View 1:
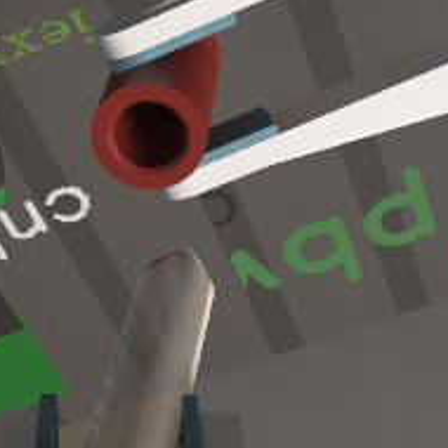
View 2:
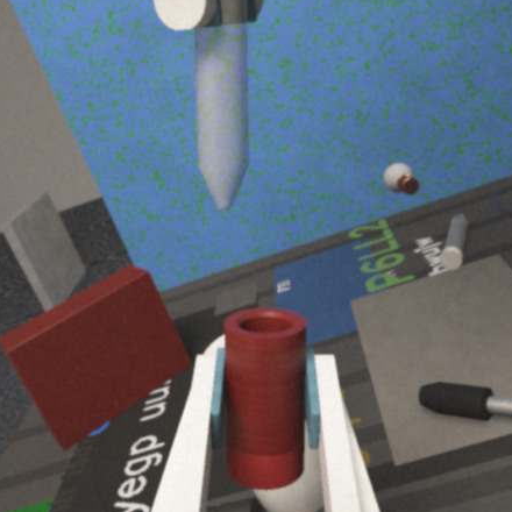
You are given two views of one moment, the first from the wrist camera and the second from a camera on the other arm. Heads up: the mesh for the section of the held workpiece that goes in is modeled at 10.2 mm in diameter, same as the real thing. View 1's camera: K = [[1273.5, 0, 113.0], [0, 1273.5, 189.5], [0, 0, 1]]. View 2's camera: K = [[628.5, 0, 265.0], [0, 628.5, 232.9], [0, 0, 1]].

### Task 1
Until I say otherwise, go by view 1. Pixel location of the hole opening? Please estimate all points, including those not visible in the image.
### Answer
[148, 137]
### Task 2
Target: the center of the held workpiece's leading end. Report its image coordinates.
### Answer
[185, 254]
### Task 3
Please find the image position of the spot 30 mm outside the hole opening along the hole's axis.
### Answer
[123, 225]
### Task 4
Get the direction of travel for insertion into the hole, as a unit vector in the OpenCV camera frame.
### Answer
[0.14, -0.44, 0.89]
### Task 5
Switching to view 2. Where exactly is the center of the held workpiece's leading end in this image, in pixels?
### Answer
[224, 208]
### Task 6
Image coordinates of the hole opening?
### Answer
[265, 322]
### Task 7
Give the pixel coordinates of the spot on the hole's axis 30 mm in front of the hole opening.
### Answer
[265, 188]
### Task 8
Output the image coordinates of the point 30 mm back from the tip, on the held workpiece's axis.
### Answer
[221, 57]
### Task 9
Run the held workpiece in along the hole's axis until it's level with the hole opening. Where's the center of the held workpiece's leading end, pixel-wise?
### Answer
[226, 331]
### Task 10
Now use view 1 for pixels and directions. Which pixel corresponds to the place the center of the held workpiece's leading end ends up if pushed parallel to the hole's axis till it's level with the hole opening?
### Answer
[200, 172]
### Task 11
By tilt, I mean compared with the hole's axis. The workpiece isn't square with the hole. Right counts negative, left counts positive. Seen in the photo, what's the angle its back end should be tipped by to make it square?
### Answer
-3°
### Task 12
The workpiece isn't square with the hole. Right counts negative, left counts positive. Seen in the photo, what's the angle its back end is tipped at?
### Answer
3°
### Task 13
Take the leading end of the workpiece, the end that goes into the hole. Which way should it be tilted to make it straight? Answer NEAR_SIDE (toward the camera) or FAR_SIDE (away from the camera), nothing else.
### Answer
FAR_SIDE
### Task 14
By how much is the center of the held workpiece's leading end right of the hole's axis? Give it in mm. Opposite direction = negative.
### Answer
9.2
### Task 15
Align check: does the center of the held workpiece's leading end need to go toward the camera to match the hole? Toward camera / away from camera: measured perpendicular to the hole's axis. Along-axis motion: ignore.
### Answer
Yes
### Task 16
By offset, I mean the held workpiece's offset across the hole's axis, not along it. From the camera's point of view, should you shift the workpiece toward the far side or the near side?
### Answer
The near side
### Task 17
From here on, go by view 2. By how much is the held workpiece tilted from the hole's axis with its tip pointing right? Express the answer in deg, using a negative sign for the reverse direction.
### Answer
0
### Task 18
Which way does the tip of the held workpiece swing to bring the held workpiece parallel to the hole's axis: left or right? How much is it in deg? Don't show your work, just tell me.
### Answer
0°
